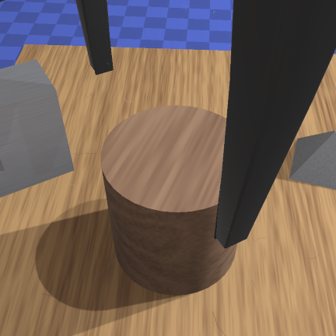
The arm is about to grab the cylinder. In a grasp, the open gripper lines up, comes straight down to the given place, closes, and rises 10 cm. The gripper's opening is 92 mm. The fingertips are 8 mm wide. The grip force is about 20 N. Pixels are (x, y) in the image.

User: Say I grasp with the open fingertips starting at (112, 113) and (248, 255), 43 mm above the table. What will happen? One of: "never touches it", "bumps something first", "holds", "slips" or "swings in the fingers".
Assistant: holds
